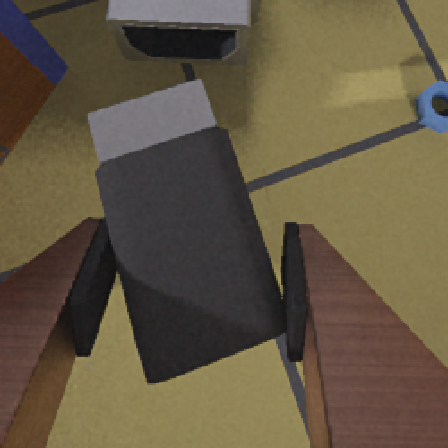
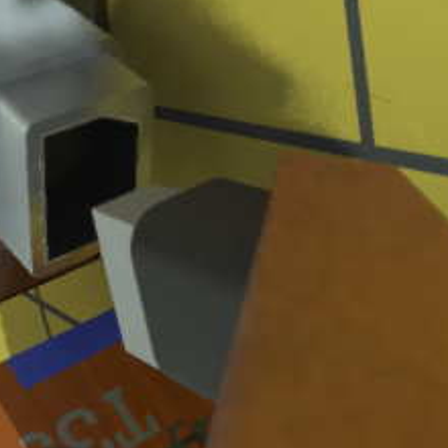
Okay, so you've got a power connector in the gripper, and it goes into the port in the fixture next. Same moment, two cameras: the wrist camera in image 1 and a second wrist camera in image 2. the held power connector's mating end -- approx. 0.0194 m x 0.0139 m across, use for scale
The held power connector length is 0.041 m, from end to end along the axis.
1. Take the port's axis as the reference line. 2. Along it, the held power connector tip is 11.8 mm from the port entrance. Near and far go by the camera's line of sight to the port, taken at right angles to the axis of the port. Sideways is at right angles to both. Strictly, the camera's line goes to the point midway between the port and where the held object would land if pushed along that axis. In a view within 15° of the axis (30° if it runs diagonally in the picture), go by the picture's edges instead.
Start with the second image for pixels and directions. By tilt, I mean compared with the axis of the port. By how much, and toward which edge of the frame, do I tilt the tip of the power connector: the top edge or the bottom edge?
12° toward the top edge
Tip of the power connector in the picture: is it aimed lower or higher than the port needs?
lower
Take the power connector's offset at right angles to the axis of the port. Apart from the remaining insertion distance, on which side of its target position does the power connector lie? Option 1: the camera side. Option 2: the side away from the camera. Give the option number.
2
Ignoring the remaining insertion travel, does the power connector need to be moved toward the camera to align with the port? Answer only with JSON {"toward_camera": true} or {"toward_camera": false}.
{"toward_camera": true}
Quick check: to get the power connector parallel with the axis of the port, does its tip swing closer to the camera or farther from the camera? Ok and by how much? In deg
Closer, 17 degrees
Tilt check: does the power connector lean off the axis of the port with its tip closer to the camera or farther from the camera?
Farther
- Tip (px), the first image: (151, 106)
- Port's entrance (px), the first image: (182, 44)
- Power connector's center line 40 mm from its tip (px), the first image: (219, 345)
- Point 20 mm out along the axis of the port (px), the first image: (173, 152)
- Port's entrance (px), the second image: (92, 184)
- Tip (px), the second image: (153, 259)
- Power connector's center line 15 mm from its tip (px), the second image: (232, 293)
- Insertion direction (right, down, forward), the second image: [-0.70, -0.44, 0.56]
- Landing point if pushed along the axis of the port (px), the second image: (99, 209)
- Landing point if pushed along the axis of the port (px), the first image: (157, 45)
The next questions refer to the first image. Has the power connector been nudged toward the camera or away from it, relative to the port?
Away from it
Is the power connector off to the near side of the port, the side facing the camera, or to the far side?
far
